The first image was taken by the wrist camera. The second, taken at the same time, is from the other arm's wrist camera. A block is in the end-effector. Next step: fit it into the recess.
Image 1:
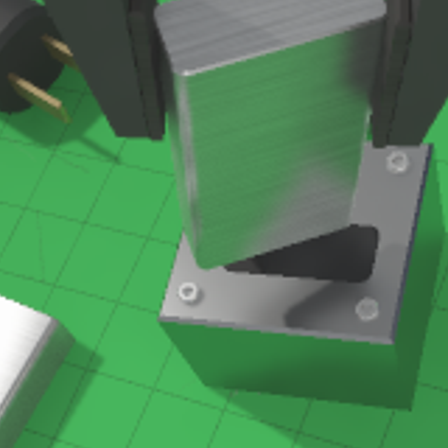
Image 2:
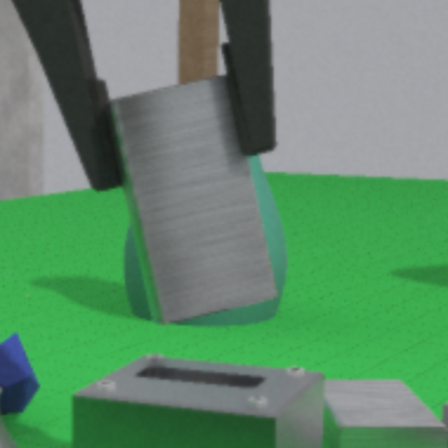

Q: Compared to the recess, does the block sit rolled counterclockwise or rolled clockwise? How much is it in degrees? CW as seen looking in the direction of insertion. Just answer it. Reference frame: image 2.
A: 32° counterclockwise
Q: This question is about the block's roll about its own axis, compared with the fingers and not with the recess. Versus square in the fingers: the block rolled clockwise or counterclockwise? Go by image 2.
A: counterclockwise
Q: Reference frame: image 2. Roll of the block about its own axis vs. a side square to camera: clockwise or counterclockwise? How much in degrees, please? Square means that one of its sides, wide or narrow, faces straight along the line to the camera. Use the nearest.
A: 12° counterclockwise
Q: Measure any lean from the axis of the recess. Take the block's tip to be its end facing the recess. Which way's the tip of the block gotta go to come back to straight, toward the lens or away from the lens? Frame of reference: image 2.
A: Away
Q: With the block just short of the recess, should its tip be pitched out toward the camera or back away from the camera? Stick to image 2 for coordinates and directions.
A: Back away from the camera
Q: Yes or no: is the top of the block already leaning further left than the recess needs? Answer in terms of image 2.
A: yes
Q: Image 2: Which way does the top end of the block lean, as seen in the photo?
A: Left
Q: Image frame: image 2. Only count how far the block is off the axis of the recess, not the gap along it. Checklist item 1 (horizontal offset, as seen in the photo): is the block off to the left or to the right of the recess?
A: Right
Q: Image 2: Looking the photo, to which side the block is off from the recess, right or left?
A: Right
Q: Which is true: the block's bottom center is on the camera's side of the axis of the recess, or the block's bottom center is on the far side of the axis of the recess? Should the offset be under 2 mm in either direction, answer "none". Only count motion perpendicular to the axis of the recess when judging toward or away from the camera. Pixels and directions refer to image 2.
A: far side
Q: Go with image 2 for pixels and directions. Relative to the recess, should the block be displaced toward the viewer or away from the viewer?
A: Toward the viewer
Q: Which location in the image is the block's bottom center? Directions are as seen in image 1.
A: [266, 222]
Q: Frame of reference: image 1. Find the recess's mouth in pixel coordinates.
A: [299, 249]
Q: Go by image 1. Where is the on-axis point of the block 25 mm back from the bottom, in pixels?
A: [268, 134]
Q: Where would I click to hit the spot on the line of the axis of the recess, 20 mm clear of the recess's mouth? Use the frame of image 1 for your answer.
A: [275, 184]
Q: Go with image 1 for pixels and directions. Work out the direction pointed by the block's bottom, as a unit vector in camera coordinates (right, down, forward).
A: [-0.02, 0.28, 0.96]
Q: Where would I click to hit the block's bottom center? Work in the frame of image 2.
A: [215, 310]
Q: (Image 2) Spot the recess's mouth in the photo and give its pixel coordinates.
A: [200, 376]
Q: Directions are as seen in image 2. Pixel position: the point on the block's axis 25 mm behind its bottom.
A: [191, 201]
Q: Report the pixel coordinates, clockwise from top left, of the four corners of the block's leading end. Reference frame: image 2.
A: [151, 323], [267, 296], [280, 297], [160, 326]
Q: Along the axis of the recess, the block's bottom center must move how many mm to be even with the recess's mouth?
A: 14.5 mm
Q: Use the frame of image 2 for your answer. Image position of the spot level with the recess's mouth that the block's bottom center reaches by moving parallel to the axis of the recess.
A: [213, 374]
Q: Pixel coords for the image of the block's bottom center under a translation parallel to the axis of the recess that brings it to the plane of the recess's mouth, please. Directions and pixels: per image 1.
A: [285, 266]
